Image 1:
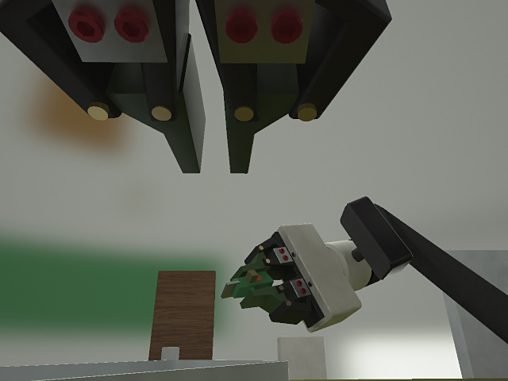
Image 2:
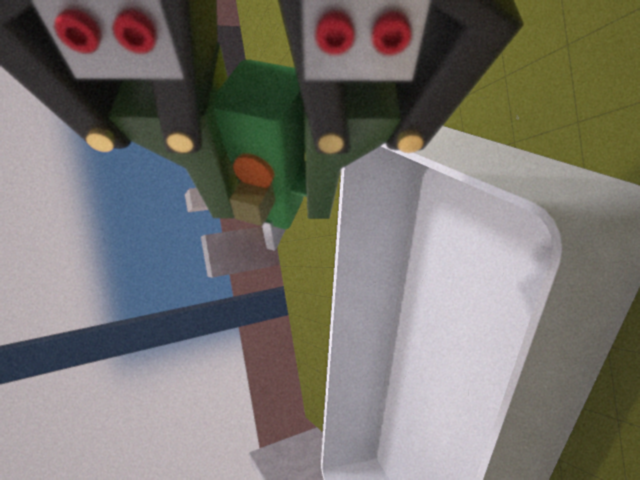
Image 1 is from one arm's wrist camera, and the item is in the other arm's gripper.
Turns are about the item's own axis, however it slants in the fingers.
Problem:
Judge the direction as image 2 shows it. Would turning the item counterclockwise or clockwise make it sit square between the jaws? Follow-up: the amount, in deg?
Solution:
19° counterclockwise
